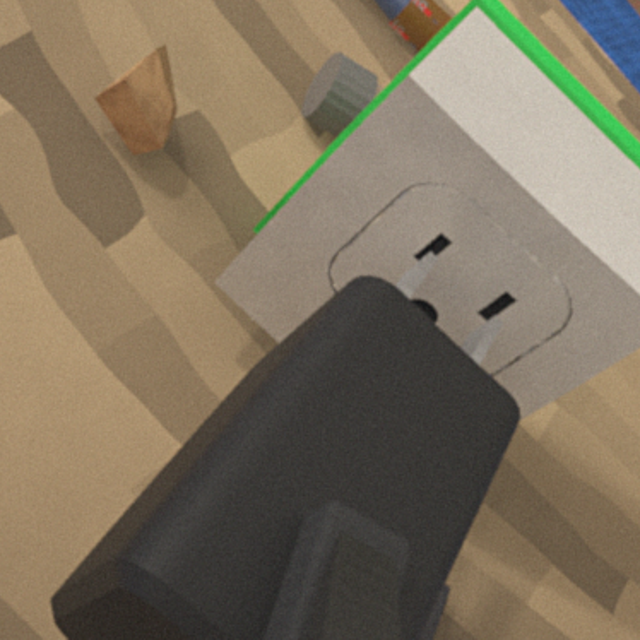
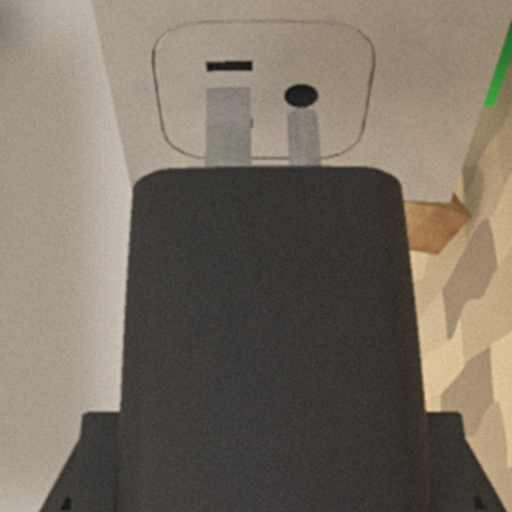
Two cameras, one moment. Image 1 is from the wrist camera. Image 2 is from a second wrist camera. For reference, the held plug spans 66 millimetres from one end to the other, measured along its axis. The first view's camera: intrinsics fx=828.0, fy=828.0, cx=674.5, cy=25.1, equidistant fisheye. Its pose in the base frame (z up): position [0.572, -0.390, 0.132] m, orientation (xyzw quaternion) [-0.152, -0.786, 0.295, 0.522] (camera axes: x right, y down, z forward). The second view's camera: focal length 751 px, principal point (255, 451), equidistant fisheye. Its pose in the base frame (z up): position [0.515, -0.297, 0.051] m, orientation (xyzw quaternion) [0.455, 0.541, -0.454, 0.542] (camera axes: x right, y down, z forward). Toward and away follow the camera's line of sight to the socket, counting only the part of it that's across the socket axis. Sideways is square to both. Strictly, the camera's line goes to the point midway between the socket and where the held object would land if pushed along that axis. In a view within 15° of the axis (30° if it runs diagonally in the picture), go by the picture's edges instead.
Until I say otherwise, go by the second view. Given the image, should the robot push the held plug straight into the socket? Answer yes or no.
No. Swing the held plug's back end 4° to the near side, pivoting on its tip. Then guide it straight in.
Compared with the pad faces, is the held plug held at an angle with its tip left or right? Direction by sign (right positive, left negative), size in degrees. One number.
-1
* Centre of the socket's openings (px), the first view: (444, 294)
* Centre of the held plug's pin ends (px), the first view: (433, 312)
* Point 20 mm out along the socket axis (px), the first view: (397, 384)
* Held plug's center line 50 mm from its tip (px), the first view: (255, 572)
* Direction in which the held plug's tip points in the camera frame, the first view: [0.15, -0.28, 0.95]
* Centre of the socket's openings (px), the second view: (263, 95)
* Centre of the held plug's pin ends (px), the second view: (263, 115)
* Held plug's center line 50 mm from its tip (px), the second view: (271, 429)
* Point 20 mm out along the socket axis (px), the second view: (264, 191)
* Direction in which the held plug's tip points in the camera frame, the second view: [-0.02, -0.97, 0.26]
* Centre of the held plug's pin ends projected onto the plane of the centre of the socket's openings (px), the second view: (263, 96)
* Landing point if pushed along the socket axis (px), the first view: (443, 294)
